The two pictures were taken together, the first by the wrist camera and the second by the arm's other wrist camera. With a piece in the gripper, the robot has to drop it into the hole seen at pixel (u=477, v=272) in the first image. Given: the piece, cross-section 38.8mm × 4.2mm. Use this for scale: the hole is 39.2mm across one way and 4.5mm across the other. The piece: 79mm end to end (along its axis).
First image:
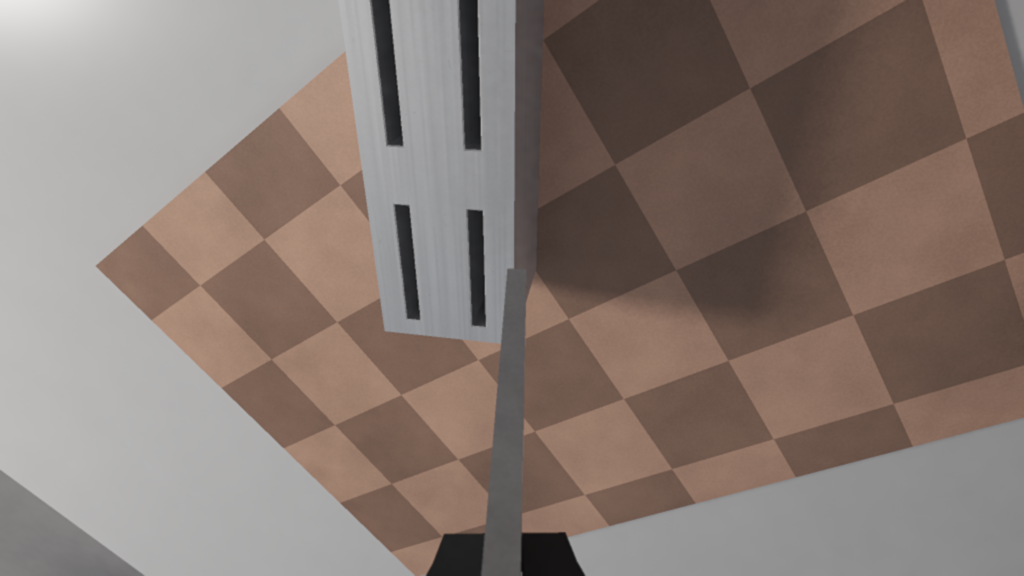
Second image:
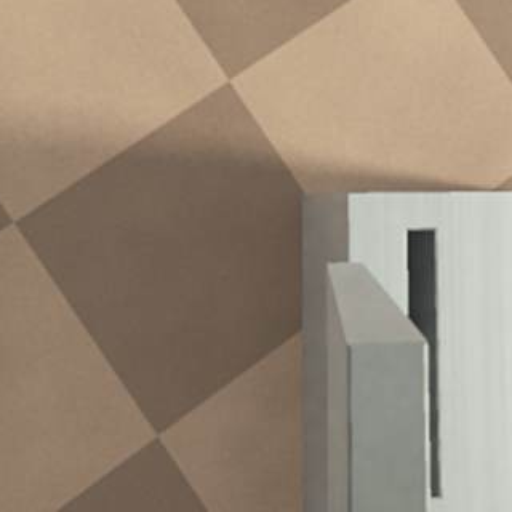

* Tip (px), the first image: (516, 341)
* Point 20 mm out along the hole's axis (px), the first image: (459, 307)
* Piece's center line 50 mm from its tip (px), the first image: (508, 528)
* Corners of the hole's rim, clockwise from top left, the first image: (467, 209), (482, 211), (485, 327), (471, 326)
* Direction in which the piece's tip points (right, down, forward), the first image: [0.04, -0.51, 0.86]
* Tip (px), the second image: (345, 432)
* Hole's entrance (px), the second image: (423, 362)
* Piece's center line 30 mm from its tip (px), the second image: (355, 497)
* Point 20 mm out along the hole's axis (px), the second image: (458, 382)
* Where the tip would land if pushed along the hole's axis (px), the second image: (303, 383)
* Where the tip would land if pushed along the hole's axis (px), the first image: (537, 270)
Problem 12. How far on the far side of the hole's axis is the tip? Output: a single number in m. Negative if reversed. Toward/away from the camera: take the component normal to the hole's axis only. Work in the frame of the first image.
-0.0082
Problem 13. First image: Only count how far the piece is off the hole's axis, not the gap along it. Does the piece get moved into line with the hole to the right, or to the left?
left
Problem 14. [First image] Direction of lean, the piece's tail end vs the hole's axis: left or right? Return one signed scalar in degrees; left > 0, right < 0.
-7.9
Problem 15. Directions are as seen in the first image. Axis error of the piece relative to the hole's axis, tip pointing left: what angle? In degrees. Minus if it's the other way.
+7.9
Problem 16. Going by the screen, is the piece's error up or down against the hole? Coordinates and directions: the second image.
The error is down on the screen.
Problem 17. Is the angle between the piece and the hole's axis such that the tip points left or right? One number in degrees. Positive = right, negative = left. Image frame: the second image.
+8.3
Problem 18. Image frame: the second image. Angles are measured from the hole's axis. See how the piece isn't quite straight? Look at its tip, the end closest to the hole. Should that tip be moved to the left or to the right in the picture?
Left
